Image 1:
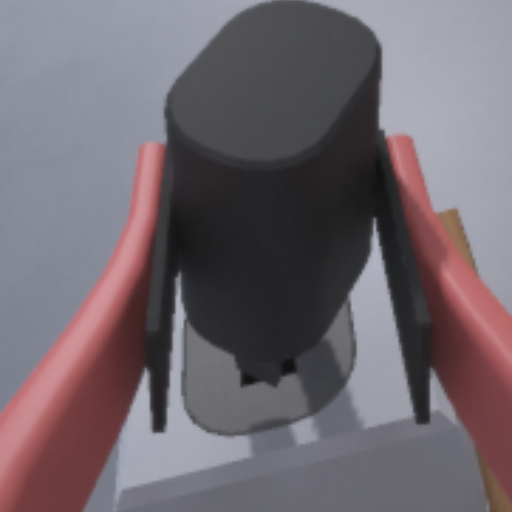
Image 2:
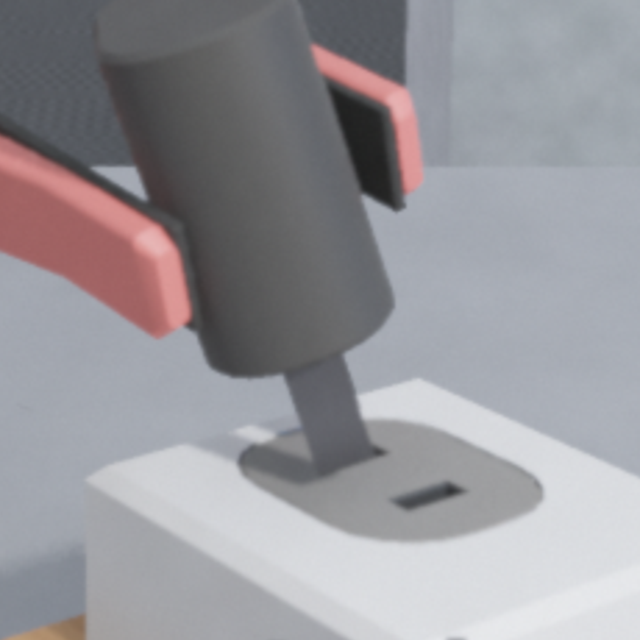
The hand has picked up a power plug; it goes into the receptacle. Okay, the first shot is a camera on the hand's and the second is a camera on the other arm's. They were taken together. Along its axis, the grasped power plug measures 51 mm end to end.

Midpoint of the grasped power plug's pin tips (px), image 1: (280, 340)
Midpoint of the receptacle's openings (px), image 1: (266, 335)
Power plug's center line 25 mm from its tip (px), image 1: (278, 221)
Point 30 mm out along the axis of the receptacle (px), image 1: (197, 183)
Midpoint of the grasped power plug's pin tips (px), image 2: (340, 440)
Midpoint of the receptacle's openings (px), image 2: (388, 475)
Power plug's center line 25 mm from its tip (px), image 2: (268, 232)
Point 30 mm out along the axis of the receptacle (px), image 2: (395, 205)
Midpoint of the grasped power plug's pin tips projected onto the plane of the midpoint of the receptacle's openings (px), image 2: (339, 468)
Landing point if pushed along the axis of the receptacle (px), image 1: (286, 355)
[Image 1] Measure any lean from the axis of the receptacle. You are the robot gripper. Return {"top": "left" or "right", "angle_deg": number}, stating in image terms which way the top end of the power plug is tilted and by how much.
{"top": "right", "angle_deg": 14}
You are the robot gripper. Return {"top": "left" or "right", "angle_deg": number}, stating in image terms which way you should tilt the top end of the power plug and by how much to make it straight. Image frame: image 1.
{"top": "left", "angle_deg": 14}
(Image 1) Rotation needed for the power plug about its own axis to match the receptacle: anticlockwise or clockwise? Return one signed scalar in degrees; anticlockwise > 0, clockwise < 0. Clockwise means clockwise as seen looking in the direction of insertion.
32
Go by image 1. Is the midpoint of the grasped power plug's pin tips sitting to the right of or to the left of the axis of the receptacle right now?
Right
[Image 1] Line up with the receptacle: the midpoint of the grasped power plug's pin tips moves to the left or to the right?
Left
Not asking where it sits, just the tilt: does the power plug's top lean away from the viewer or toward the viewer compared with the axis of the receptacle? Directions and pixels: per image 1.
Toward
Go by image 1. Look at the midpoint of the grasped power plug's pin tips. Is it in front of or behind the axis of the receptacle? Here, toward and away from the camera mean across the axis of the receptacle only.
In front
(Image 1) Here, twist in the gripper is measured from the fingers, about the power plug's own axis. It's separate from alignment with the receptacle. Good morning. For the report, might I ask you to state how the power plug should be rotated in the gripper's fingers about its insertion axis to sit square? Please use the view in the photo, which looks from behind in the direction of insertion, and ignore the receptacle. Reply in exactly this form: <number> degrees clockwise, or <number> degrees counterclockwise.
31 degrees counterclockwise
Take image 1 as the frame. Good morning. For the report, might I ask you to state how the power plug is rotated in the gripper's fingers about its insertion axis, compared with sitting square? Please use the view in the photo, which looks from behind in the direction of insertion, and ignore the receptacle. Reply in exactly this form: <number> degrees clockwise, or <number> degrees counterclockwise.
31 degrees clockwise
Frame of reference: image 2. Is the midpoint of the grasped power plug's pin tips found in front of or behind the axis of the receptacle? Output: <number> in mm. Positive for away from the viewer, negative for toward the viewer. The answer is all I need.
1.7
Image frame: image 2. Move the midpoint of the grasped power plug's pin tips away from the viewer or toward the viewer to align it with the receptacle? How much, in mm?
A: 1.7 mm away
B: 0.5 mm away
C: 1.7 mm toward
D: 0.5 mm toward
C
